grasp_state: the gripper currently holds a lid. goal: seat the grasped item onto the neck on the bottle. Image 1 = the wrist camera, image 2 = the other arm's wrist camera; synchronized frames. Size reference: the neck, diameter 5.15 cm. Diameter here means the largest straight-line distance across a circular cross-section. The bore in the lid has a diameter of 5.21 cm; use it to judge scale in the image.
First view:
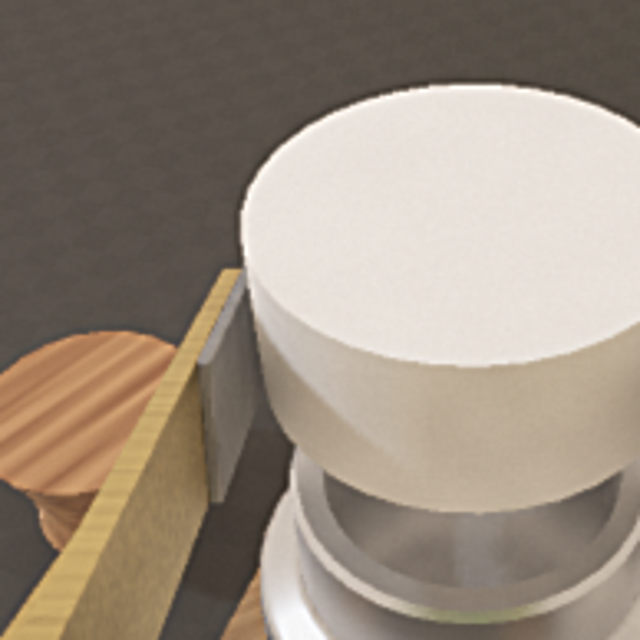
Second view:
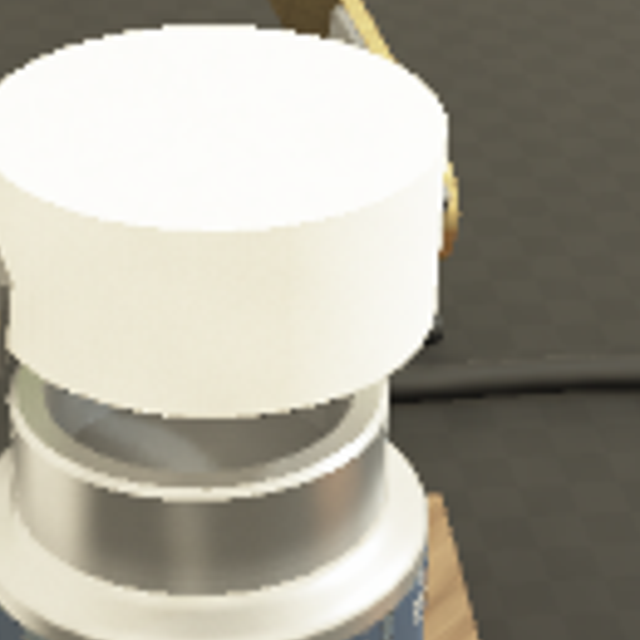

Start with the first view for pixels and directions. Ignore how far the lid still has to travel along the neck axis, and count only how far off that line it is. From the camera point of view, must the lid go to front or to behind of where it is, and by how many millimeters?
To front, 6.0 mm

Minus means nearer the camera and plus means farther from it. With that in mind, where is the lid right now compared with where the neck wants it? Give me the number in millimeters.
+6.0 mm

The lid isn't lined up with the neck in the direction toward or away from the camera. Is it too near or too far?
Too far
